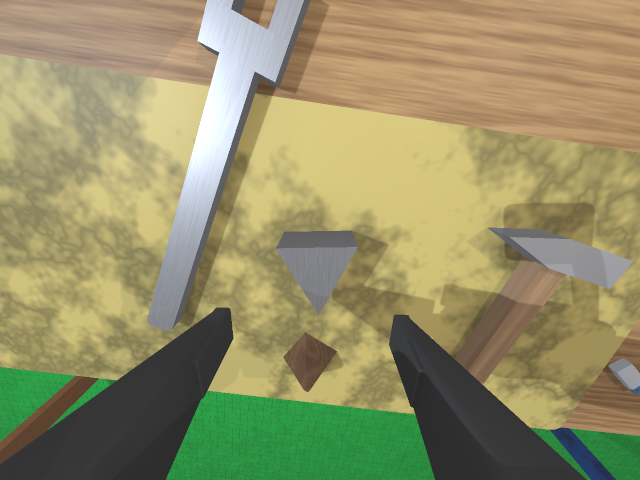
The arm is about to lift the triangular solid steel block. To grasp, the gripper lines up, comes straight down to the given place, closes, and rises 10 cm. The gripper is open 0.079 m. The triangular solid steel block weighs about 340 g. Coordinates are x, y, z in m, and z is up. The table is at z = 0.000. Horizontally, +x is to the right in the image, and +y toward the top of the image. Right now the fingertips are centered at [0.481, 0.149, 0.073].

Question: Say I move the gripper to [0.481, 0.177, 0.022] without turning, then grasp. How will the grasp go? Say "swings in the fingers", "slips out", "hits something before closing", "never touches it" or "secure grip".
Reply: secure grip
